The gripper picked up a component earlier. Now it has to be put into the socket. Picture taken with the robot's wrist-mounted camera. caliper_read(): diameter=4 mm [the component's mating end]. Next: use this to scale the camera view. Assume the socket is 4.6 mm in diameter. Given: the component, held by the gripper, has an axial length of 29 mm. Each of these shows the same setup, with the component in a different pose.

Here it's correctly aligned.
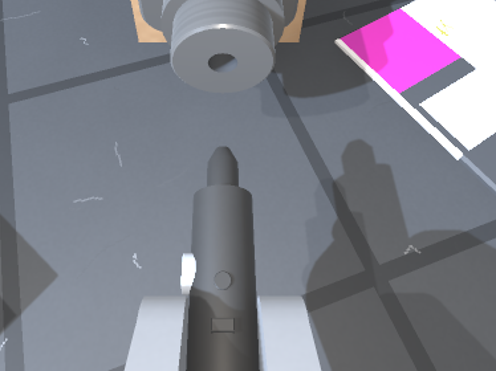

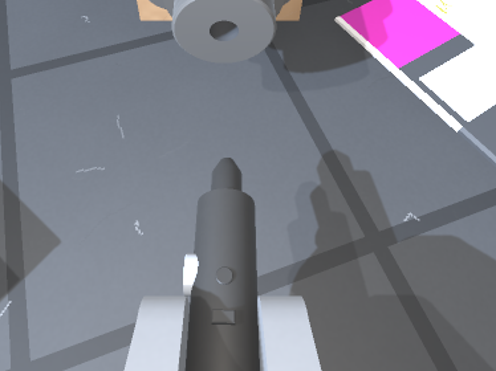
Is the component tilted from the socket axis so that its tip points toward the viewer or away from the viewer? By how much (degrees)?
away, 9°
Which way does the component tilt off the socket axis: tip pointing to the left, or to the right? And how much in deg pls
right, 1°
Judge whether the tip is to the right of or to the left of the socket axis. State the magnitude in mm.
right, 0.3 mm
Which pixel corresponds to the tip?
(227, 161)
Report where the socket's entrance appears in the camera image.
(224, 31)
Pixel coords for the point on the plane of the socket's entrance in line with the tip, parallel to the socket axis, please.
(226, 54)

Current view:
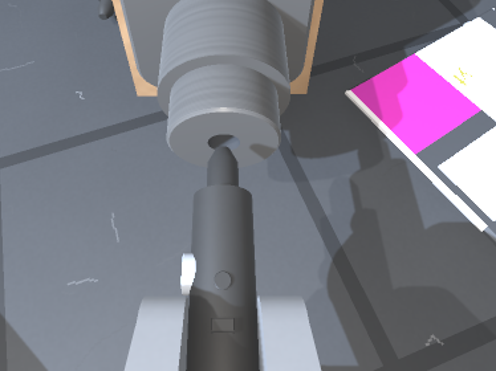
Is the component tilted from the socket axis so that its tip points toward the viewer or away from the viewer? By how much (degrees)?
0°
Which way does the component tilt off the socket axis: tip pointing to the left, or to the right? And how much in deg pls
0°
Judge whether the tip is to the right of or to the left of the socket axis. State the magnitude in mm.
left, 0.2 mm
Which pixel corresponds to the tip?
(222, 150)
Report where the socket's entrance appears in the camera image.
(223, 142)
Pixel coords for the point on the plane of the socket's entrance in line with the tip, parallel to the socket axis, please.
(222, 131)

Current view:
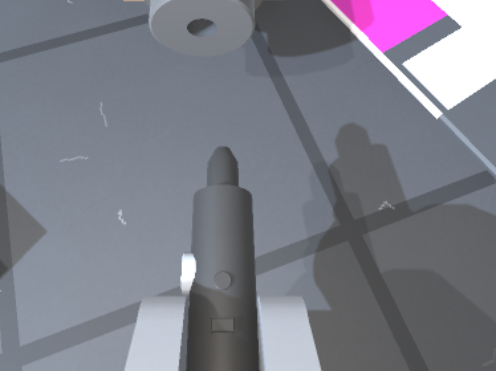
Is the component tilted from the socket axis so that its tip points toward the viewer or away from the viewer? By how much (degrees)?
away, 7°
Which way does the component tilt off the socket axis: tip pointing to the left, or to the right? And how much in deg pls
0°
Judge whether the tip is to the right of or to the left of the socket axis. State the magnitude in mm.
right, 3.1 mm
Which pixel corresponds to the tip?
(222, 150)
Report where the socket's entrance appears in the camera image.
(202, 28)
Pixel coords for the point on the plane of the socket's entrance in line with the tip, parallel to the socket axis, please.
(222, 34)

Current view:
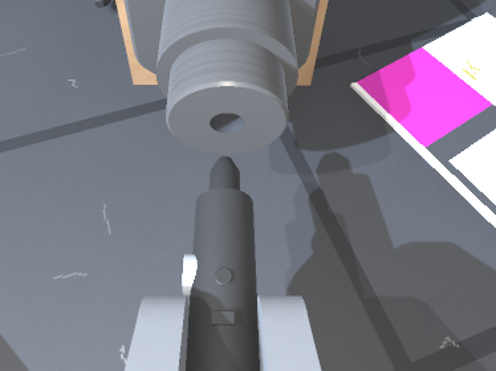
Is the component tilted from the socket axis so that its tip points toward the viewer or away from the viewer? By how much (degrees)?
away, 6°
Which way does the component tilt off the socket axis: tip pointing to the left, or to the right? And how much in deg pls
0°
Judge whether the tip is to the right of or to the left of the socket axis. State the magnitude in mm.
left, 0.3 mm
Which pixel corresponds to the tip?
(224, 160)
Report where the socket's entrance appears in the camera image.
(227, 123)
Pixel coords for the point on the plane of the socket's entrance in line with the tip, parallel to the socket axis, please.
(224, 145)

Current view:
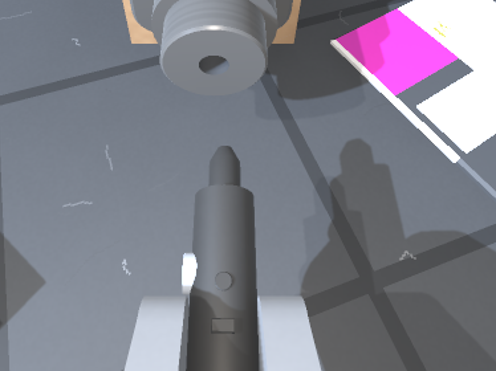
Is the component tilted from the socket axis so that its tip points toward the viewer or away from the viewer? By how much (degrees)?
toward, 1°
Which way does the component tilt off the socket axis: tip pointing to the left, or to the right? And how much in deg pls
right, 1°
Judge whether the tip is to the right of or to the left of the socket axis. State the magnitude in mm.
right, 1.6 mm
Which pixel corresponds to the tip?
(224, 149)
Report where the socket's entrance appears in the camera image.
(213, 65)
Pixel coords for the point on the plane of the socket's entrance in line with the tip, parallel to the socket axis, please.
(224, 68)

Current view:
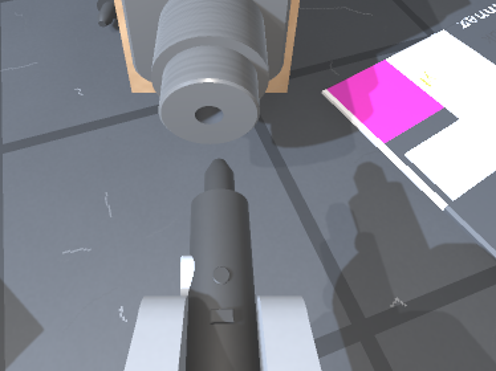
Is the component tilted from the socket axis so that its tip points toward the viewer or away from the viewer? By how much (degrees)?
away, 4°
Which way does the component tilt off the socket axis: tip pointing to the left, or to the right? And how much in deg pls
left, 1°
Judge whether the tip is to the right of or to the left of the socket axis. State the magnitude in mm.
right, 1.6 mm
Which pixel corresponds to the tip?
(218, 163)
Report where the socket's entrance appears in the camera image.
(209, 115)
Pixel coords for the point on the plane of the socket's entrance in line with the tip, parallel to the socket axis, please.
(219, 100)

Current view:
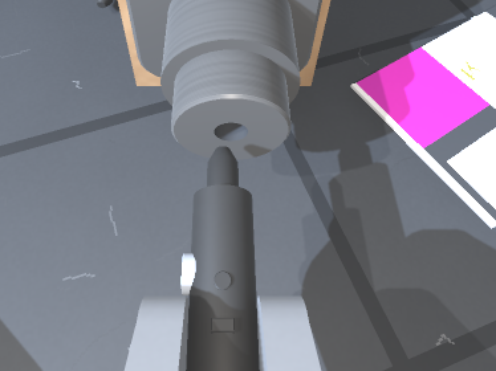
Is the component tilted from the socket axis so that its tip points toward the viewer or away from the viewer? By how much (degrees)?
0°
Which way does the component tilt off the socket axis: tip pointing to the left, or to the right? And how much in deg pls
0°
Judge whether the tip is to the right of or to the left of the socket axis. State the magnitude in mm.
left, 1.1 mm
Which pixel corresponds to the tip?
(222, 150)
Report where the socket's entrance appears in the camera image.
(230, 132)
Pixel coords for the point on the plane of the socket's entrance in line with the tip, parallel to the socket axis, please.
(222, 134)
